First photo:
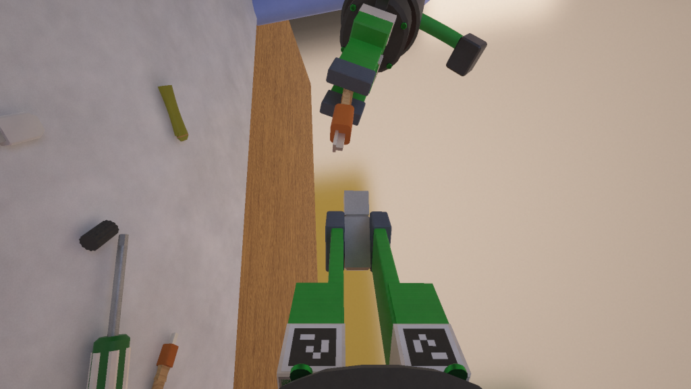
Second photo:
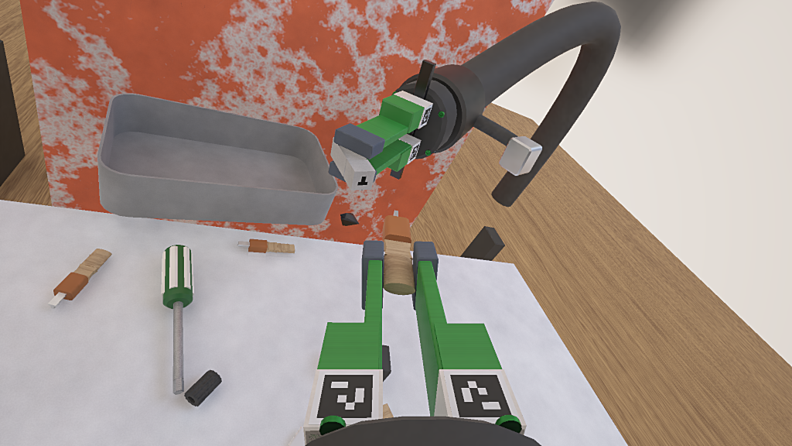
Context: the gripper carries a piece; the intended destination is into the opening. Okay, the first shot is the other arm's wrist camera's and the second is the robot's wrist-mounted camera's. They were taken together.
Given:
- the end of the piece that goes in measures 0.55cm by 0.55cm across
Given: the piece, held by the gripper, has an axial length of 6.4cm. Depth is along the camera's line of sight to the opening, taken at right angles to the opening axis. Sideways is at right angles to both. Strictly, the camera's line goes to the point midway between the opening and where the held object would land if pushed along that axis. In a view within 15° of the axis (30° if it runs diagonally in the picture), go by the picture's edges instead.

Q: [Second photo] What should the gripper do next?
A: Swing the piece's tail end 15° right and 22° to the far side, pivoting on its tip. Move the piece 5 mm left and 17 mm to the near side. Then slide it straight in.
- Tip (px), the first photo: (337, 148)
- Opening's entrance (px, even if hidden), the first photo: (355, 193)
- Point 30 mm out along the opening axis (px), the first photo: (354, 143)
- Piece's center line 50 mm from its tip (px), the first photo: (347, 96)
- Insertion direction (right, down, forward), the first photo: [0.01, 0.97, -0.26]
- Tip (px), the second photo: (395, 214)
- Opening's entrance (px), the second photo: (363, 180)
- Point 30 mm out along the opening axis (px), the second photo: (383, 213)
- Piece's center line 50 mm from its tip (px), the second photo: (398, 268)
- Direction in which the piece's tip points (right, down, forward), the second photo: [-0.03, -0.51, 0.86]
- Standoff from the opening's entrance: 20 mm
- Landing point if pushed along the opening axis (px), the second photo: (381, 193)
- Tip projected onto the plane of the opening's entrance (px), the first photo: (337, 186)
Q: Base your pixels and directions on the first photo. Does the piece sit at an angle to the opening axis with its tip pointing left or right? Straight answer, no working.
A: Left
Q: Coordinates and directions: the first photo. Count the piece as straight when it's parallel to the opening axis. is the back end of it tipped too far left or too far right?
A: right
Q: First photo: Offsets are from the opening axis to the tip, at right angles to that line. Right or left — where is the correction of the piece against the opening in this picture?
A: Right
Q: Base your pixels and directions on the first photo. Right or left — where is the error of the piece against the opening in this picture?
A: Left
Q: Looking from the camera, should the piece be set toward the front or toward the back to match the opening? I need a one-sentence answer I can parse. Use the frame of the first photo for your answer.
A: It should be set toward the back.
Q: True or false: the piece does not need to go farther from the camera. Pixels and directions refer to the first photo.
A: False
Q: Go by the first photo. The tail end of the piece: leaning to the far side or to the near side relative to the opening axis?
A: Far side
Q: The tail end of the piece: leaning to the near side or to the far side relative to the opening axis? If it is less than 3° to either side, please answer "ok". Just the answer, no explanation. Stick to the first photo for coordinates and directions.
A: Far side
